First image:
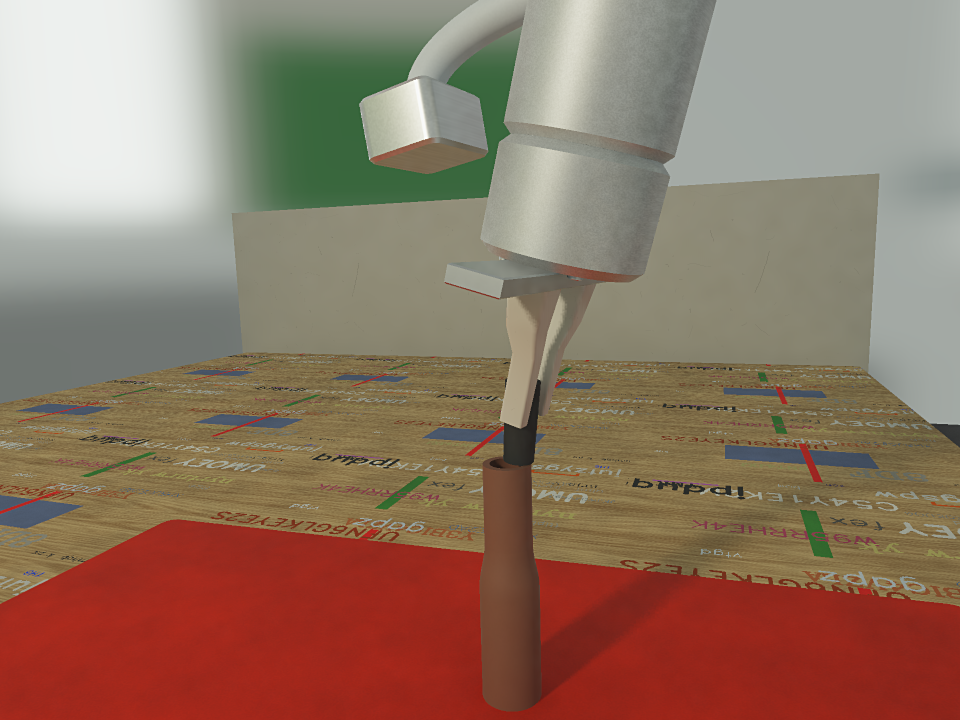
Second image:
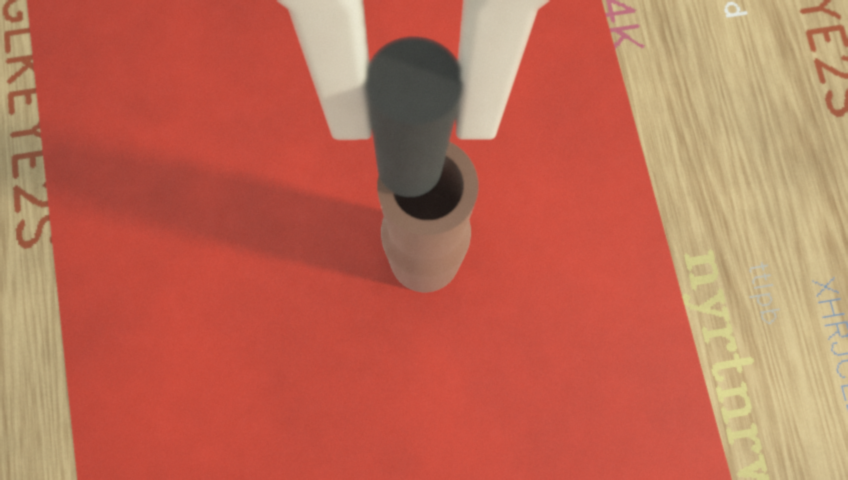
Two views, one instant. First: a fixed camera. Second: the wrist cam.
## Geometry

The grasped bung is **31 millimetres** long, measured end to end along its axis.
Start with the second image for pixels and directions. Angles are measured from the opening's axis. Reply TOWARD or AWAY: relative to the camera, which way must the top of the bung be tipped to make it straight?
TOWARD
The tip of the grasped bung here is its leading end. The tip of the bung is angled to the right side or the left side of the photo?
It is angled to the left side.
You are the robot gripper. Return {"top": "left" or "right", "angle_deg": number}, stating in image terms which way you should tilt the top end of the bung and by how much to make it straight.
{"top": "left", "angle_deg": 2}
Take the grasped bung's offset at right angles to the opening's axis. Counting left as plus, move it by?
-3 mm
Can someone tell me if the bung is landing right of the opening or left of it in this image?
It's landing left of it.
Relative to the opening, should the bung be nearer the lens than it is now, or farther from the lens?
Nearer
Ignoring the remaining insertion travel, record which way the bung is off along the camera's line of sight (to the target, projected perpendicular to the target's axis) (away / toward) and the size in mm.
Away, 3 mm
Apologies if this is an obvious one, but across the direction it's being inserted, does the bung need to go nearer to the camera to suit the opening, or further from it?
nearer
